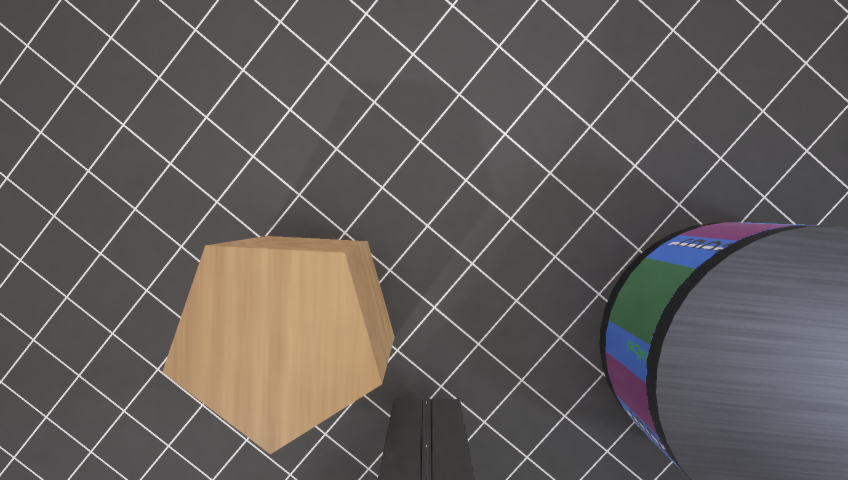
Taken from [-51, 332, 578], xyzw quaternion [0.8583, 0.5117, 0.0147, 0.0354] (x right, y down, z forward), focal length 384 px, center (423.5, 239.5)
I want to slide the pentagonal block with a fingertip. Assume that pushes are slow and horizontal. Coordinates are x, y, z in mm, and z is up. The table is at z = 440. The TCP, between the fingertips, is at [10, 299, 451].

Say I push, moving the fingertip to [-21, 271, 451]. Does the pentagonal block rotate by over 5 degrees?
Yes

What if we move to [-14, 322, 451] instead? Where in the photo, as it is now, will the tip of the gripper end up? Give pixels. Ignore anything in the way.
[453, 323]

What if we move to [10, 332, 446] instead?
[509, 365]

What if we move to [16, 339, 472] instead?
[562, 408]
